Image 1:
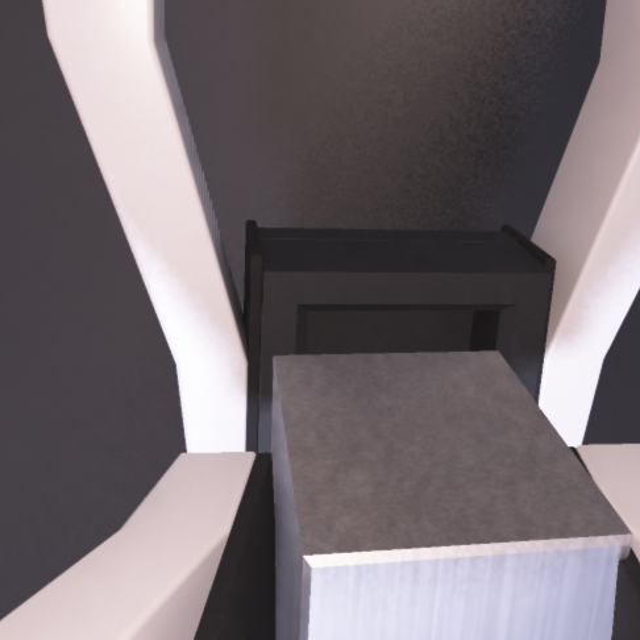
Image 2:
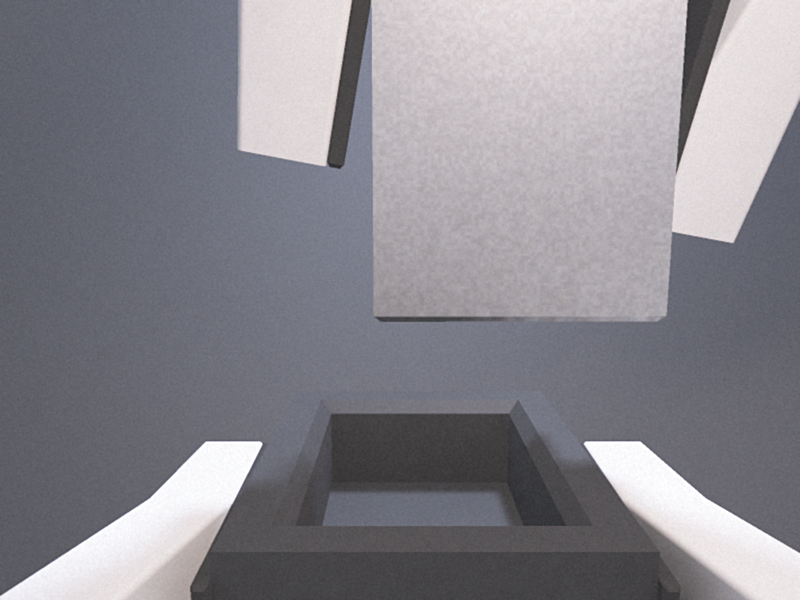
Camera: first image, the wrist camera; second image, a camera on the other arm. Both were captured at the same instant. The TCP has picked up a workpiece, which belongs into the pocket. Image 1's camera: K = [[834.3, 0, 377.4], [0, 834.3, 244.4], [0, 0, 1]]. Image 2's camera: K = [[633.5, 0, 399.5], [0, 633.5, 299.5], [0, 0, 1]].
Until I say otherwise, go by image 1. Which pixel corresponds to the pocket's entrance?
(398,430)
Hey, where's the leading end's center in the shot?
(378,481)
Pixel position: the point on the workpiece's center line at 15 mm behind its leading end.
(400,552)
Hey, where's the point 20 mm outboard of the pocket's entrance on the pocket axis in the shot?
(426,500)
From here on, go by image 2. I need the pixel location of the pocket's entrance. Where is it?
(424,447)
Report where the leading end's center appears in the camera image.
(491,294)
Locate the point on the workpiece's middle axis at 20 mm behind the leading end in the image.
(494,140)
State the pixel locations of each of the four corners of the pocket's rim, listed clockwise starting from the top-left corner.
(331,402), (509,402), (571,517), (292,517)
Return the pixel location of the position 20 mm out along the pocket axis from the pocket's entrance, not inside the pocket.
(425,315)
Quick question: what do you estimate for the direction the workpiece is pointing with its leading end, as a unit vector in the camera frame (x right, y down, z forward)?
[0.00, 0.99, 0.16]
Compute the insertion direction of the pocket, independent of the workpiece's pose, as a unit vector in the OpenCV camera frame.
[0.00, 0.99, 0.16]
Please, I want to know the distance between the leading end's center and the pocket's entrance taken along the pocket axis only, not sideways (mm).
24.0
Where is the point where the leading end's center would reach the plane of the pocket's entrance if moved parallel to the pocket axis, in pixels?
(487,465)
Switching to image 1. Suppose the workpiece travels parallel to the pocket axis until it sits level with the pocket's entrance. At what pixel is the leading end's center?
(351,397)
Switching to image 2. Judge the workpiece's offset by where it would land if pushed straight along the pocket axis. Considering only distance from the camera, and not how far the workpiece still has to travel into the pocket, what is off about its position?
It is too close to the camera
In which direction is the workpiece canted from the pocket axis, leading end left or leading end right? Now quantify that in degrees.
0 degrees
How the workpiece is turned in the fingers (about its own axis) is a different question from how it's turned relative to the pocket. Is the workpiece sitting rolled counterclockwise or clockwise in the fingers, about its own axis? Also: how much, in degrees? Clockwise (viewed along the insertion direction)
5 degrees clockwise
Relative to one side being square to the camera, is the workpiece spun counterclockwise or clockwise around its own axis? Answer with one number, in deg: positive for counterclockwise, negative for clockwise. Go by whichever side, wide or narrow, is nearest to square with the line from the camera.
9
